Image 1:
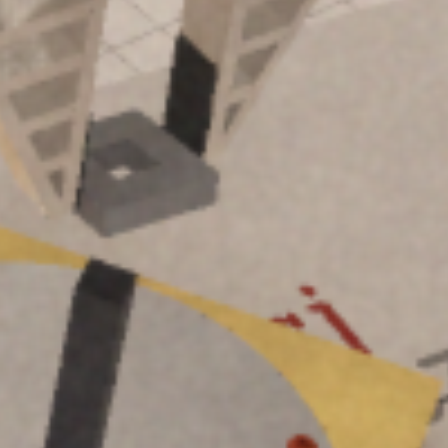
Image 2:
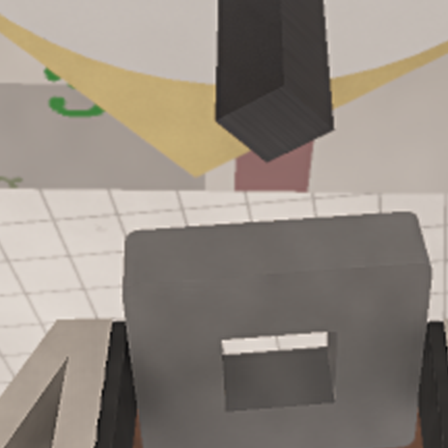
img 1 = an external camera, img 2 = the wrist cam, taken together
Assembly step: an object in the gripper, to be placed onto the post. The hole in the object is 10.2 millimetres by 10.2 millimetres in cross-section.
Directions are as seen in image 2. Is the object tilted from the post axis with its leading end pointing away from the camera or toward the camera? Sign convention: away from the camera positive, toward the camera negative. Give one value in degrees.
+10
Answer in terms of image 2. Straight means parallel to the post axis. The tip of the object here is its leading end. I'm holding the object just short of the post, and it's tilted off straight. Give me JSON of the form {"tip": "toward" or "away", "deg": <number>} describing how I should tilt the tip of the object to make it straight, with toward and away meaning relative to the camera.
{"tip": "toward", "deg": 10}
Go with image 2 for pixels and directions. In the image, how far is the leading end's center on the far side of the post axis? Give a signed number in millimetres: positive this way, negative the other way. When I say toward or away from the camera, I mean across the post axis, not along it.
-0.8
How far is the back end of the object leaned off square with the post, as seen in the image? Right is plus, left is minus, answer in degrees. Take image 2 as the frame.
4°
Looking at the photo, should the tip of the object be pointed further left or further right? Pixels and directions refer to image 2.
It should be pointed further right.
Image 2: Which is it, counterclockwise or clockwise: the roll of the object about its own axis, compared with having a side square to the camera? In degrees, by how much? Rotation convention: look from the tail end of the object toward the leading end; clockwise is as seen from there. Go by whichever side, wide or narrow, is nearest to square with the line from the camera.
clockwise, 3 degrees
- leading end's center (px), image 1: (119, 186)
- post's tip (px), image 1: (106, 281)
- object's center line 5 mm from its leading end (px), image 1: (122, 164)
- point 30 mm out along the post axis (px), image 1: (129, 165)
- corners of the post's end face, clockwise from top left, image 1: (90, 256), (138, 273), (122, 306), (74, 289)
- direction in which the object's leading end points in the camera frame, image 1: [-0.05, 0.88, 0.46]
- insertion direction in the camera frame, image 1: [-0.08, 0.79, 0.61]
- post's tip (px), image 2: (275, 125)
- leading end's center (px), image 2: (274, 315)
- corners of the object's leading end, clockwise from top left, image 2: (123, 228), (418, 207), (401, 390), (147, 410)
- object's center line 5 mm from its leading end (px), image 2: (278, 360)
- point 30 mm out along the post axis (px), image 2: (282, 379)
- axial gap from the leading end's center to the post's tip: 24.1 mm
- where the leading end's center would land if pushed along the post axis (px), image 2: (269, 121)
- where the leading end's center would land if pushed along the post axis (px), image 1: (101, 279)
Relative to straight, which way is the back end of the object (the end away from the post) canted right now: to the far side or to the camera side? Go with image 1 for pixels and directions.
Far side
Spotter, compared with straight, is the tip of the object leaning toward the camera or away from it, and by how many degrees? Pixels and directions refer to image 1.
Toward the camera, 10°
